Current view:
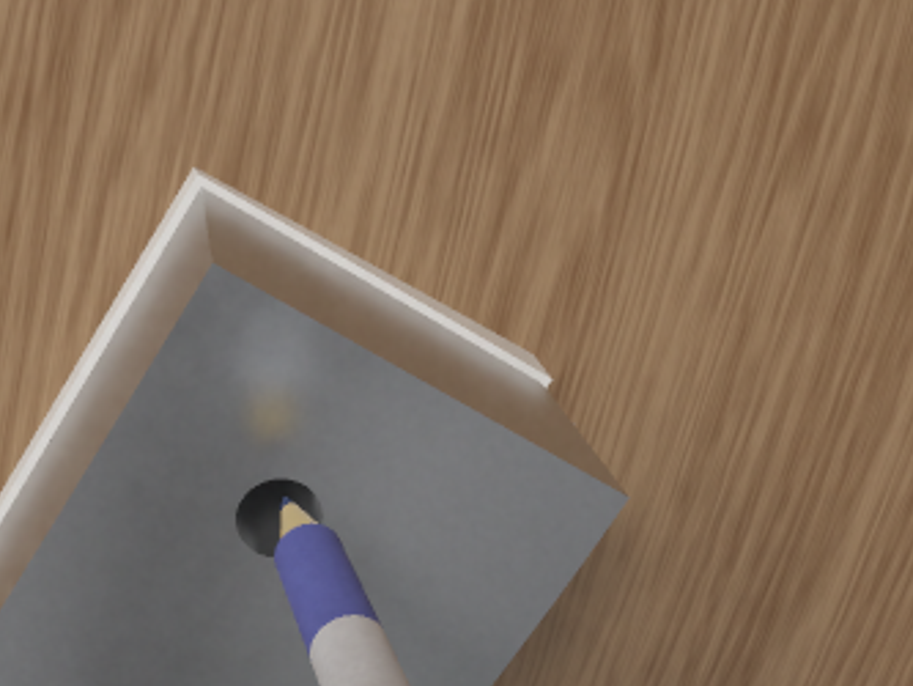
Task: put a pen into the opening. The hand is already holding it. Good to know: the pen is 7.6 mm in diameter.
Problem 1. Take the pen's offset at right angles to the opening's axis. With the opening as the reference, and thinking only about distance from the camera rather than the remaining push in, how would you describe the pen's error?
Closer to the camera than the target
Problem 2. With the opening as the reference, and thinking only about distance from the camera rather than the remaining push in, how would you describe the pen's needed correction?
Further from the camera
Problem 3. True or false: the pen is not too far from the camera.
True
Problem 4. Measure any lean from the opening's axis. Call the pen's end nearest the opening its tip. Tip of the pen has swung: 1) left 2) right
1
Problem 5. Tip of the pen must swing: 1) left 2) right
2
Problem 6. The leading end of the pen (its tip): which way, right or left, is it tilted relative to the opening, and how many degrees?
Left, 5°
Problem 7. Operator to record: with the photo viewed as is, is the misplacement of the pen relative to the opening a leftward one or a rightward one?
Rightward
